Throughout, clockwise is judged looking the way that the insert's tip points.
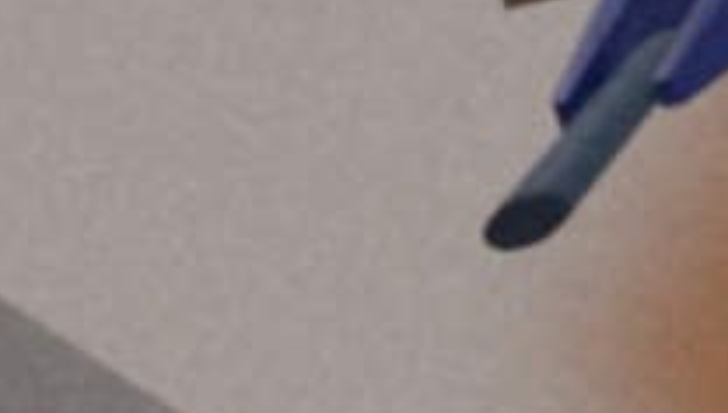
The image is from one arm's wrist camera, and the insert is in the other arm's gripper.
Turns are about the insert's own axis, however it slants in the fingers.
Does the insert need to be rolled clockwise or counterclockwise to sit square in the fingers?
Counterclockwise
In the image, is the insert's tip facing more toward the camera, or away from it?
Toward
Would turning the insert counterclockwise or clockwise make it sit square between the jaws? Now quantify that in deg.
Counterclockwise, 16°
